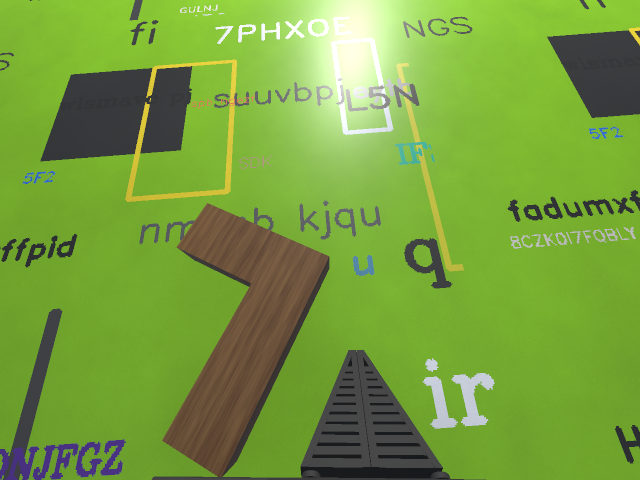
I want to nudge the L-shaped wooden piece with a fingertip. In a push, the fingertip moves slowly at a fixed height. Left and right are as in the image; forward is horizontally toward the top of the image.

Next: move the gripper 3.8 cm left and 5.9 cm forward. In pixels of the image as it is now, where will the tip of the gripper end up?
(279, 238)

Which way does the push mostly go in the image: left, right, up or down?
up

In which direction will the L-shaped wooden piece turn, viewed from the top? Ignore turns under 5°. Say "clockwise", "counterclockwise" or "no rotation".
counterclockwise
